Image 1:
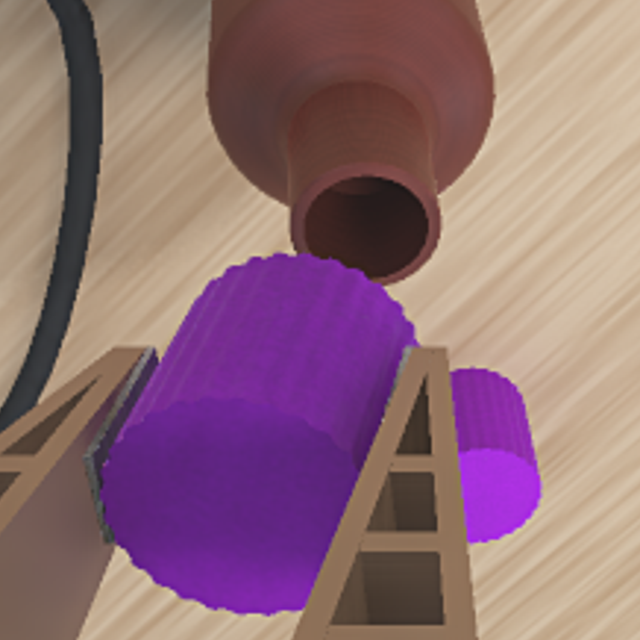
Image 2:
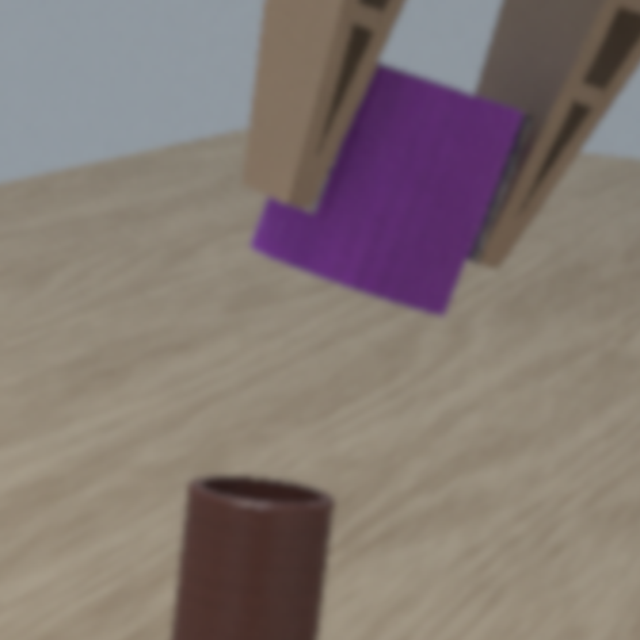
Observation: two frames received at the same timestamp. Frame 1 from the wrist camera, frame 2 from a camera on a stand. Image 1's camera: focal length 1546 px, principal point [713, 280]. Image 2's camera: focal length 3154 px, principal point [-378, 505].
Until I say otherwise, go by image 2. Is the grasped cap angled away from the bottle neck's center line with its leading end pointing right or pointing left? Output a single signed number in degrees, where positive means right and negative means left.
-14

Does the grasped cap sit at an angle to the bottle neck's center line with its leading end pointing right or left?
Left

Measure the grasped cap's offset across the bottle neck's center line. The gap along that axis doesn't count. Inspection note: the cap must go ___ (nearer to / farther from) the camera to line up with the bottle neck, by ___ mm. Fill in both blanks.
Nearer to, 2.5 mm

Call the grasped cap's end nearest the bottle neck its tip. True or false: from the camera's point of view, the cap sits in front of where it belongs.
False

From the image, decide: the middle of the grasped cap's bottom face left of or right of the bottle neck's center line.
Right

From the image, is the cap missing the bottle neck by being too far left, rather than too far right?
No

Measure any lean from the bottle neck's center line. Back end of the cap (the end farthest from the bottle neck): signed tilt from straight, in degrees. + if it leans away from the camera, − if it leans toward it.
4°

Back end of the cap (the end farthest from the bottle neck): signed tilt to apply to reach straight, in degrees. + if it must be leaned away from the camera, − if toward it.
-4°
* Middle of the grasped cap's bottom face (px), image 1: [304, 356]
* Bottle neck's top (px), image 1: [366, 228]
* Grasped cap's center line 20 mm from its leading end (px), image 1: [249, 487]
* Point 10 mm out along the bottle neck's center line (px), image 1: [371, 281]
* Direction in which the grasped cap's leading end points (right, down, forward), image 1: [0.00, -0.50, 0.87]
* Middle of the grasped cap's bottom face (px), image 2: [346, 281]
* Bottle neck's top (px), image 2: [261, 490]
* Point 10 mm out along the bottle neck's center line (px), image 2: [271, 401]
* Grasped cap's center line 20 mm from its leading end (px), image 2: [413, 105]
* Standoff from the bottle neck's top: 23.6 mm
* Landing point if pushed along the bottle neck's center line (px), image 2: [320, 492]
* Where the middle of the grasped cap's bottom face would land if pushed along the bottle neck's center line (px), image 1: [300, 222]
